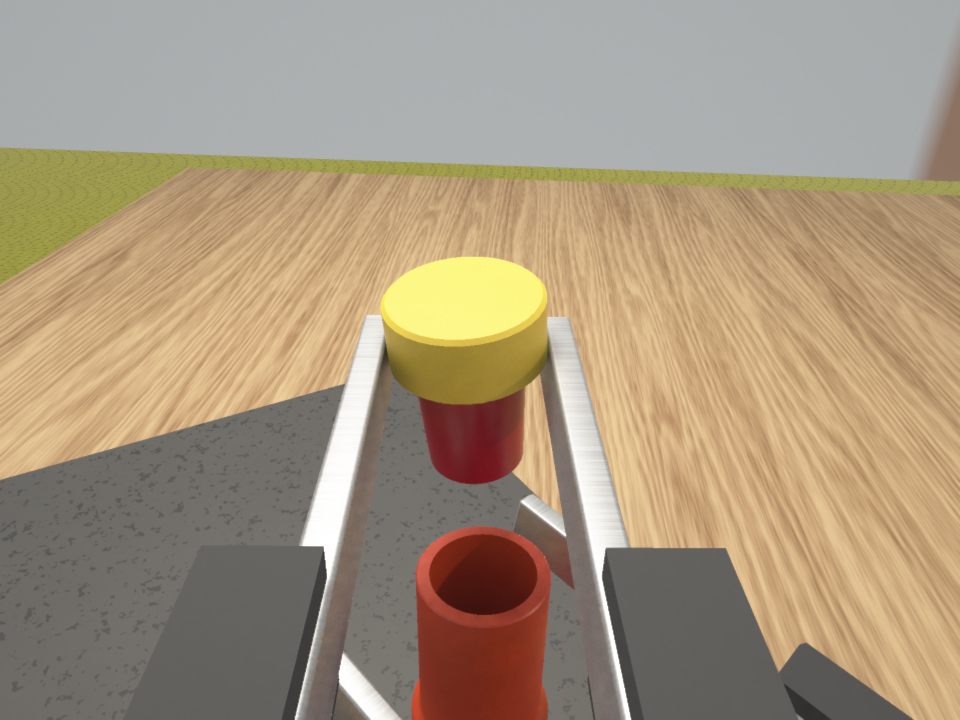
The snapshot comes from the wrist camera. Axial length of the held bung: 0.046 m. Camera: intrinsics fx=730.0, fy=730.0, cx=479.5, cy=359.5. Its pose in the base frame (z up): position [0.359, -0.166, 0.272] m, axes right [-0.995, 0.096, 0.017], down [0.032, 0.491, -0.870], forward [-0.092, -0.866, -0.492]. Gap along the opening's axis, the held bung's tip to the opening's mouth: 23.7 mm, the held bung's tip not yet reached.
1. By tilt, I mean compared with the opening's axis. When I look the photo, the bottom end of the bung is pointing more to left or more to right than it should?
right
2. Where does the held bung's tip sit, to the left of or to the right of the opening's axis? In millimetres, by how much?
Left, 2.4 mm
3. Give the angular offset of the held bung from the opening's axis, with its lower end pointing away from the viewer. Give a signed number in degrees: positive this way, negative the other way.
6.8
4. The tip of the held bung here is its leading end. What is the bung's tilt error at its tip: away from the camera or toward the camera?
The tip is off by 6.8° away from the camera.
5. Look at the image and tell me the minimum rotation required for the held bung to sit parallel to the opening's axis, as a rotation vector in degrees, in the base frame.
[6, -5, 0]
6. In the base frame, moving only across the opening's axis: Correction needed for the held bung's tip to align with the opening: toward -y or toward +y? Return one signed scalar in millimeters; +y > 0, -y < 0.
18.8
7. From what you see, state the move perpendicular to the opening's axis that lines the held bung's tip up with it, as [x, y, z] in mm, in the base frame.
[-0.3, 18.8, 0.0]
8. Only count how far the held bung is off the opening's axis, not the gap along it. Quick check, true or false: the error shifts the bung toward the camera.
False
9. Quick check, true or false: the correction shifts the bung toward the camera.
True
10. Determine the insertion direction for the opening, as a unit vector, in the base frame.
[0.00, 0.00, -1.00]
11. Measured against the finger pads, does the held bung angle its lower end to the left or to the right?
Right
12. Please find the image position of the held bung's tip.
[476, 450]
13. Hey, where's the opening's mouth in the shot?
[483, 572]
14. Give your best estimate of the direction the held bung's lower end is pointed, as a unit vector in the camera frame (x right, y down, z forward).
[0.06, 0.81, 0.59]
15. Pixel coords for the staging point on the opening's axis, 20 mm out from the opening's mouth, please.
[484, 510]
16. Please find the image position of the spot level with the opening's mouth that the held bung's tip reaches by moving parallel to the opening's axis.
[475, 520]
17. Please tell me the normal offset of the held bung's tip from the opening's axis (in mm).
18.8 mm
